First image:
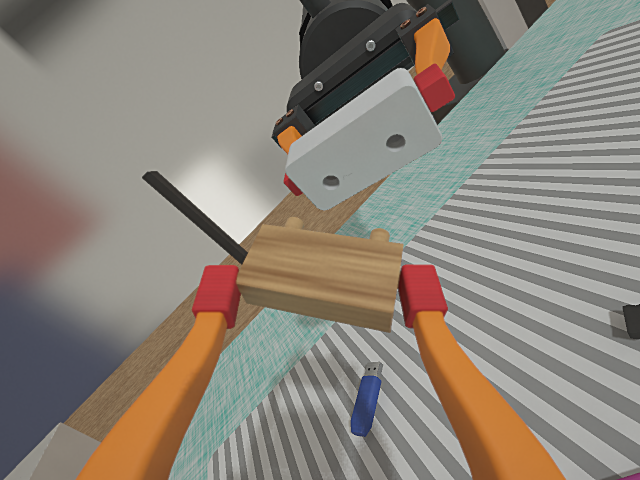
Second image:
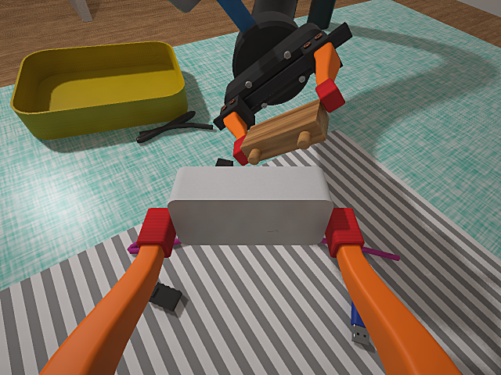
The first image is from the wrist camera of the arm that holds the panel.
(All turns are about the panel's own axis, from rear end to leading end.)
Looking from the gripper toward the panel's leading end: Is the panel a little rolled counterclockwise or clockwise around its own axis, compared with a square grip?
counterclockwise
